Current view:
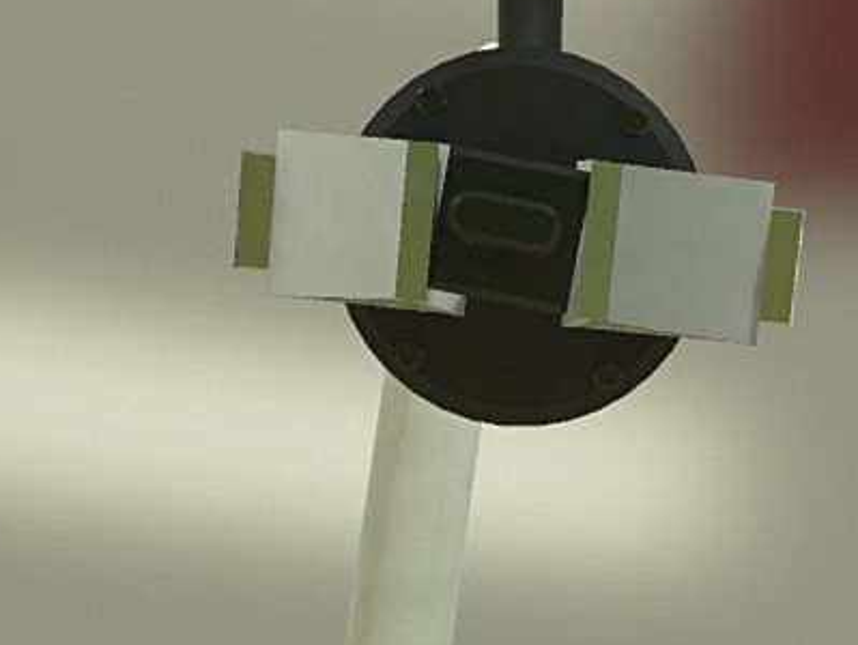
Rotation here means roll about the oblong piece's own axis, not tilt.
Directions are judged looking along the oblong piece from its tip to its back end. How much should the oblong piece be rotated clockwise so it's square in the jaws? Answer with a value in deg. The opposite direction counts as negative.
-5

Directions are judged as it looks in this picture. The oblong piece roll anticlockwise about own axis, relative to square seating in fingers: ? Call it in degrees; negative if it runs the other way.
-5

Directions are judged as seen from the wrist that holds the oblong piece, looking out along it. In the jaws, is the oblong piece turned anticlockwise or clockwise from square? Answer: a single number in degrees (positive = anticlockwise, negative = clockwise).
5

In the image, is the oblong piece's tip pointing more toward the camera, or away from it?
toward

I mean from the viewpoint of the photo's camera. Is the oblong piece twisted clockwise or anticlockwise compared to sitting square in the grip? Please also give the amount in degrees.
clockwise, 5°
